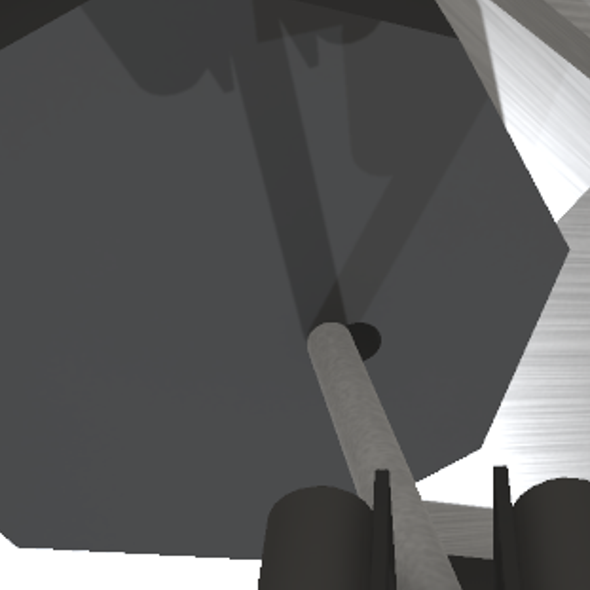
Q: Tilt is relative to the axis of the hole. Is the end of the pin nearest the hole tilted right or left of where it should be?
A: left

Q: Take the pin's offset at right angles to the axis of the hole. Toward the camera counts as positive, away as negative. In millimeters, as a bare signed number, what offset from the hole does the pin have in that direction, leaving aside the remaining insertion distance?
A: 1.7

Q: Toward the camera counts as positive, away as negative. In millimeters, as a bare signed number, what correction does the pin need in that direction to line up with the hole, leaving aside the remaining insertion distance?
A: -1.7

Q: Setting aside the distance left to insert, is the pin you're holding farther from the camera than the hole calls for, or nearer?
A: Nearer

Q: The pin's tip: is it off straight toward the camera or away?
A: Away, by 8.8°.

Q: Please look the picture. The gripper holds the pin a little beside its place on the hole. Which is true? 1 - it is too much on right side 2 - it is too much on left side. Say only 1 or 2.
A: 2
